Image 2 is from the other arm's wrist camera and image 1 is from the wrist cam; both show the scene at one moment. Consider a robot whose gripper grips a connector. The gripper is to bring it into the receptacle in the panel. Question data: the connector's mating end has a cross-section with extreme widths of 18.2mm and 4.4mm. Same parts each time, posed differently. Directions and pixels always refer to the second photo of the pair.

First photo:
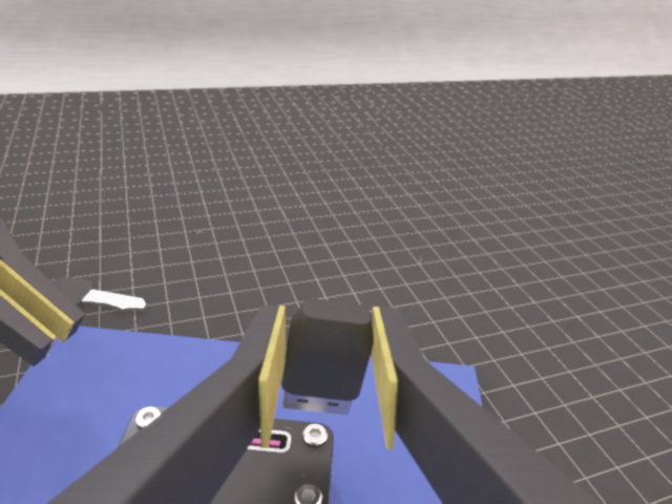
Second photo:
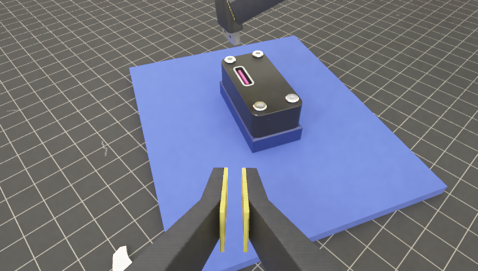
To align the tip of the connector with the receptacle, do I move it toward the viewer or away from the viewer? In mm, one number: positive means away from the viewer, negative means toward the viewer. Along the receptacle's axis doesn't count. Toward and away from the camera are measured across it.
-15.2
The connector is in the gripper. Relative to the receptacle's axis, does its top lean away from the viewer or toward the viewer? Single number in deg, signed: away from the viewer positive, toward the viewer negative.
+3
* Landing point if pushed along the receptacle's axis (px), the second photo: (232, 61)
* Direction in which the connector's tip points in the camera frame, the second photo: [0.10, 0.74, 0.67]

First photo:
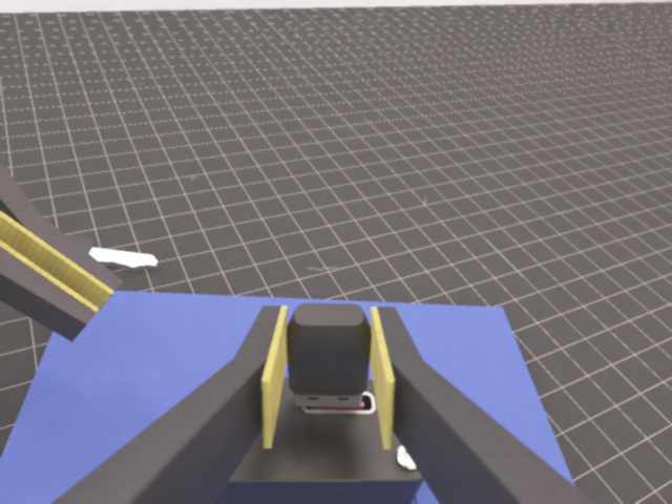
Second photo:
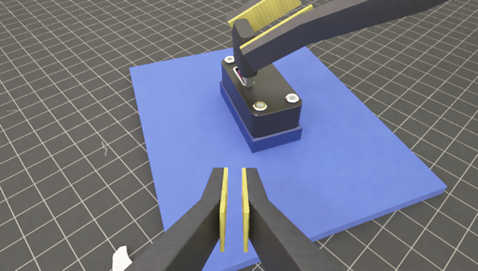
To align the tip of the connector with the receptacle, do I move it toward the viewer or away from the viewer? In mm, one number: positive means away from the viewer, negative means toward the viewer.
+2.8
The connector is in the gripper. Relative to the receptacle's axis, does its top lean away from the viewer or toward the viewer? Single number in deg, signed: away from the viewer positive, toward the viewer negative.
-8
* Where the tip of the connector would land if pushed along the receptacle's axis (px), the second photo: (245, 78)
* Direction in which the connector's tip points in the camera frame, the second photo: [0.04, 0.60, 0.80]

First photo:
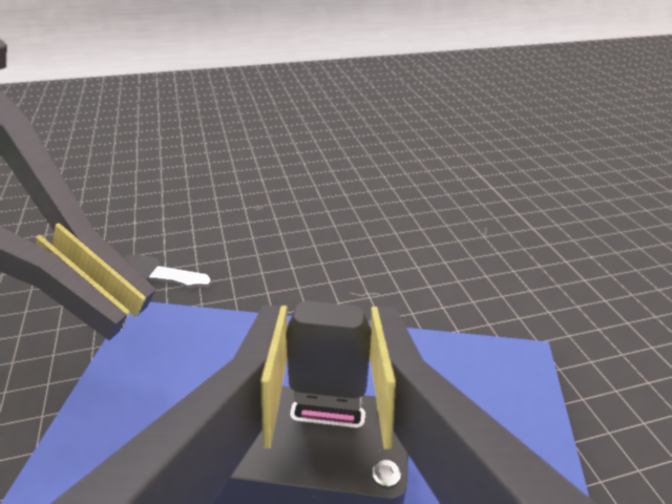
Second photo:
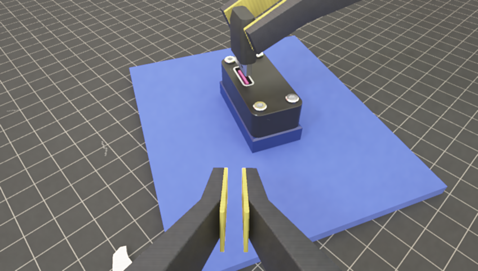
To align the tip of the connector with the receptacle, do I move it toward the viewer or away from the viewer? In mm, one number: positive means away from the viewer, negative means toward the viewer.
0.0
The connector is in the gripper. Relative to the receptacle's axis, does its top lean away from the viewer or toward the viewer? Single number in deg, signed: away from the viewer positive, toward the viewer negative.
0
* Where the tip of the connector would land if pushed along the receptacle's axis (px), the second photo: (243, 75)
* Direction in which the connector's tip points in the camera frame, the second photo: [0.01, 0.70, 0.71]

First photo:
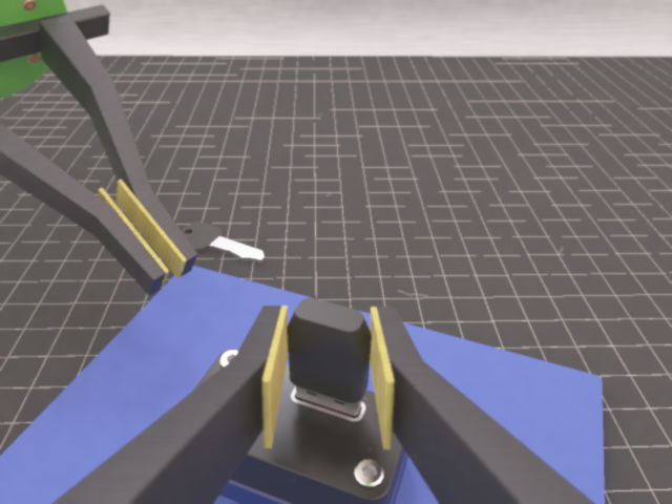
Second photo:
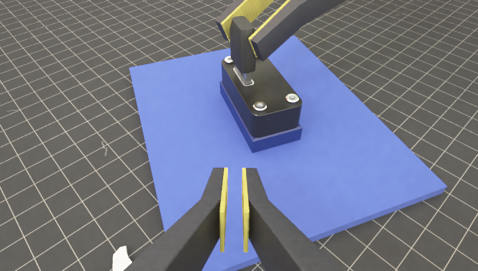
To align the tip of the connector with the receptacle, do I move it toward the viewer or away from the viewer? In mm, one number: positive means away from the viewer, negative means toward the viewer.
+0.1
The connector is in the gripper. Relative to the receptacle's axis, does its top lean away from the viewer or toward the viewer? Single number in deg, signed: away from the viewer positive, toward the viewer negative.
0
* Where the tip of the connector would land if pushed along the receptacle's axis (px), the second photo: (242, 75)
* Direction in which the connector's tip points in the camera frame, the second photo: [0.01, 0.70, 0.71]

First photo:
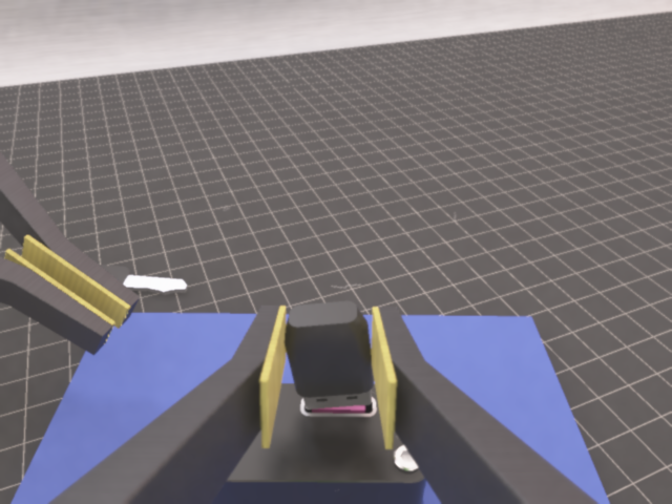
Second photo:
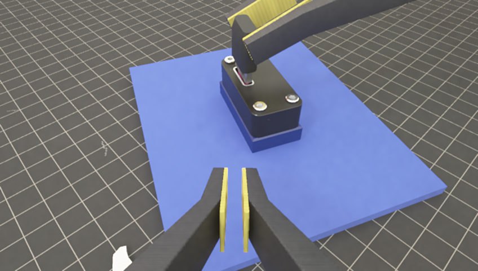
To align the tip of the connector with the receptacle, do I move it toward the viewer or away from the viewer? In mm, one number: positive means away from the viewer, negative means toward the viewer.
0.0
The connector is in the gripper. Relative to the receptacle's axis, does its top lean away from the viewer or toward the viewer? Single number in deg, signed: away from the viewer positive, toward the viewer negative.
-7
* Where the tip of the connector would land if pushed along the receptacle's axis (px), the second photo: (243, 75)
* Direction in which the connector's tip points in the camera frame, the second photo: [-0.02, 0.60, 0.80]

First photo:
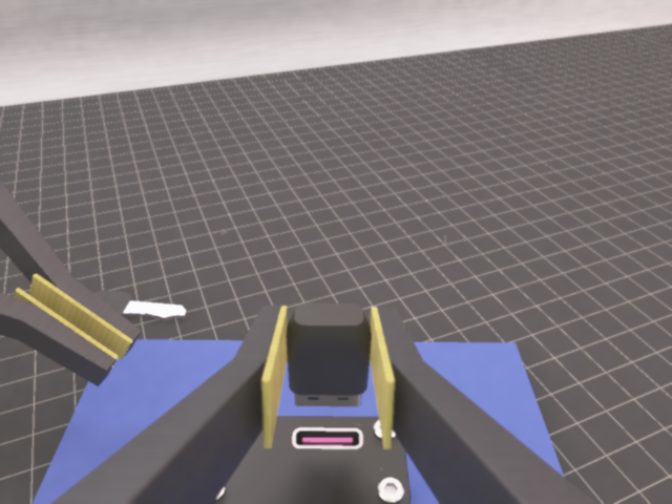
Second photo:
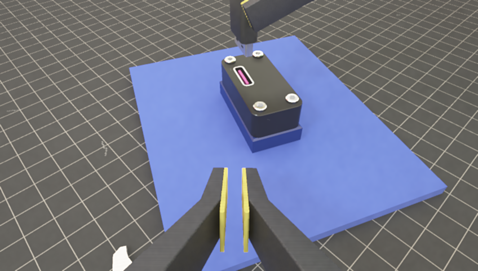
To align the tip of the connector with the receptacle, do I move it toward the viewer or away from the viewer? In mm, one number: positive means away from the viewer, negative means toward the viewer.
0.0
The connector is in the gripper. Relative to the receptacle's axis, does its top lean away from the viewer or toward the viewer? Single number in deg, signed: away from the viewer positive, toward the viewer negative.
0
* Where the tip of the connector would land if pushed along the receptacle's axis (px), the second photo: (243, 75)
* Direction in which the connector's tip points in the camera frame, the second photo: [0.01, 0.70, 0.71]
